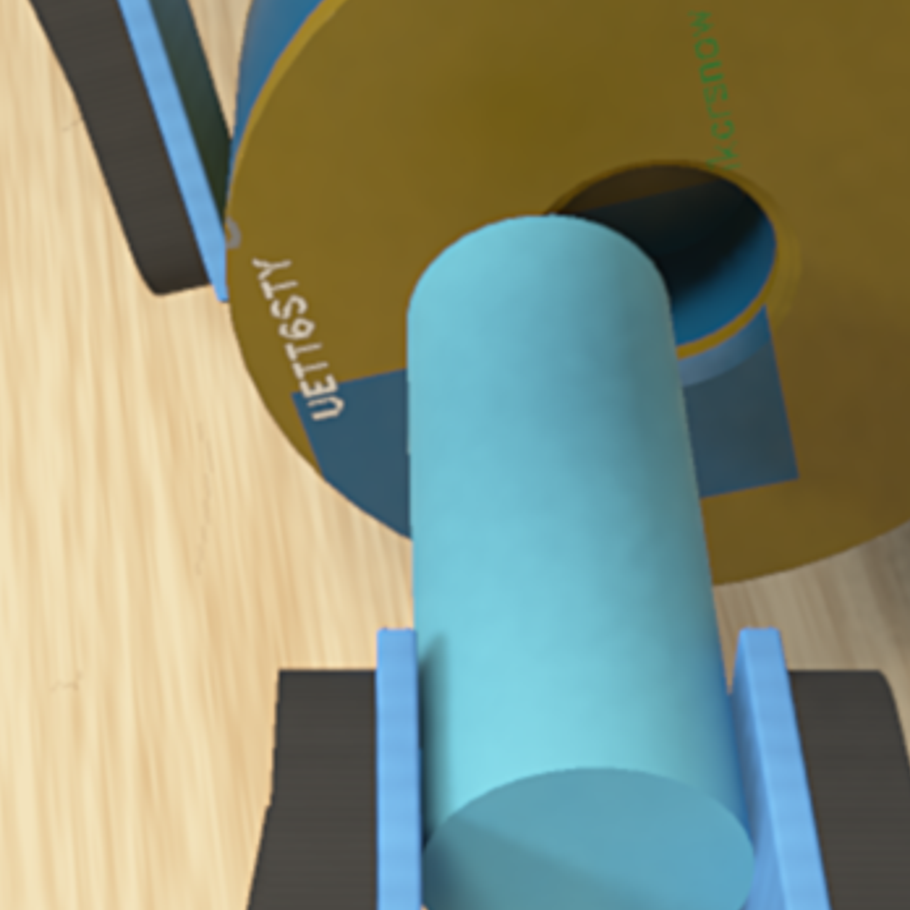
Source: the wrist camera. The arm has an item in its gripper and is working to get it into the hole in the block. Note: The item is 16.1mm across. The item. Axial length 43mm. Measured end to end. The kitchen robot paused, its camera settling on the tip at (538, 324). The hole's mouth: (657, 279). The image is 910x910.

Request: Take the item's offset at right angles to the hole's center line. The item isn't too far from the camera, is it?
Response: No, it isn't.
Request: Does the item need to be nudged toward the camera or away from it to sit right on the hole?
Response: Away from it
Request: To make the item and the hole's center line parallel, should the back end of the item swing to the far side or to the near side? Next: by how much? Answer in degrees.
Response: 0 deg
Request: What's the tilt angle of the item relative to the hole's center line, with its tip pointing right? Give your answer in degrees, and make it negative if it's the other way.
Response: 0
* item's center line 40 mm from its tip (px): (581, 830)
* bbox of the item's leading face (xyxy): [408, 217, 669, 423]
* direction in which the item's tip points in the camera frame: [0.01, -0.69, 0.72]
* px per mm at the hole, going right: 15.3
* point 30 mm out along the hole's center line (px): (705, 599)
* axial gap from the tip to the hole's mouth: 0.0104 m
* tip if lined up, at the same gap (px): (672, 379)
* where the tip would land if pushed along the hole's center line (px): (529, 224)
